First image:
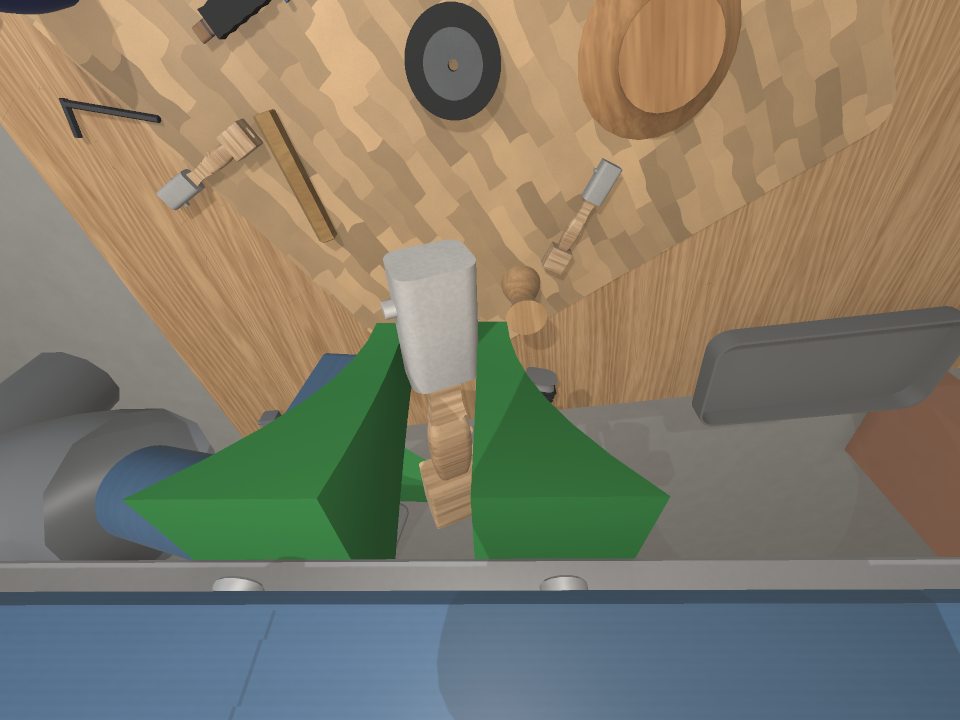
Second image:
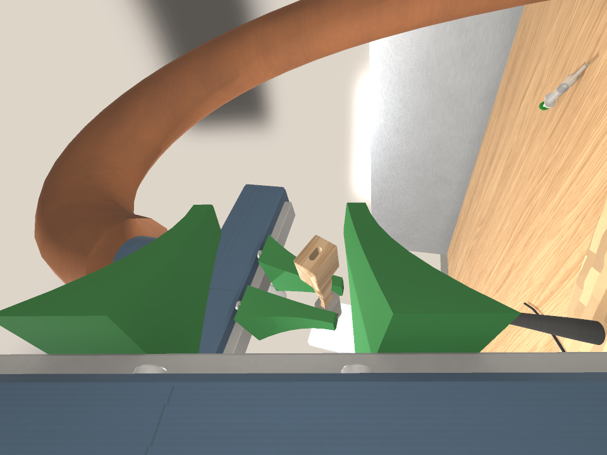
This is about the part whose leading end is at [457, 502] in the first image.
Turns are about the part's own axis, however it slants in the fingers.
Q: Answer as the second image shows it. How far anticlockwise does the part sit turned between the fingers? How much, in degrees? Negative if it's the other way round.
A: -22.9
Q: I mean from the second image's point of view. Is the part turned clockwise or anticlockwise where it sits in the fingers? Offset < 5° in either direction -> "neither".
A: clockwise
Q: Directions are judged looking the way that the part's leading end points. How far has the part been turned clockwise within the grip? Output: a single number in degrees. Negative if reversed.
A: -22.9
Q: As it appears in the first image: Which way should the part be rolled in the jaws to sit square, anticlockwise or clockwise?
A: clockwise
